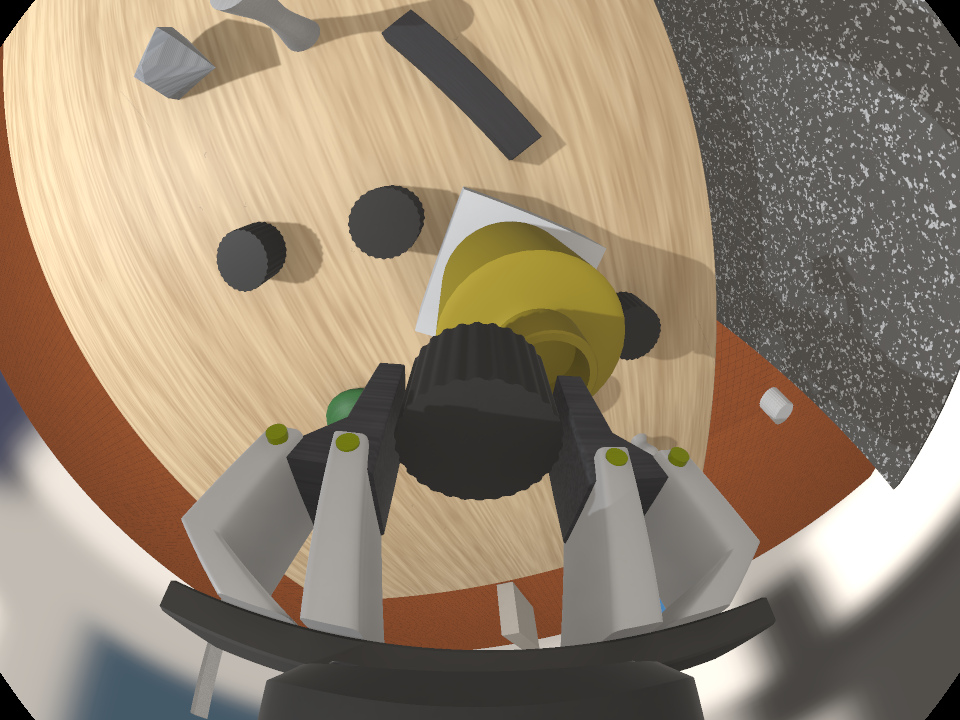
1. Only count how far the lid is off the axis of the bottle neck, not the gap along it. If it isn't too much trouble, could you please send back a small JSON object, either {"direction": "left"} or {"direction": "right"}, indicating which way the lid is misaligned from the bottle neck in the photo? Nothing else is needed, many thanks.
{"direction": "left"}
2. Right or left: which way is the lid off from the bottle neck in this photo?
It's off to the left.
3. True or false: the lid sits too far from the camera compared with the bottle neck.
False
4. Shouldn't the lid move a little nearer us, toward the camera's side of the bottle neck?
No
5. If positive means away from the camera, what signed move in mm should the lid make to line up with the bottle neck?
+7.9 mm
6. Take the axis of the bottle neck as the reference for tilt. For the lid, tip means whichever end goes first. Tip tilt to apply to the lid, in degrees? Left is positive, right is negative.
+2.9°
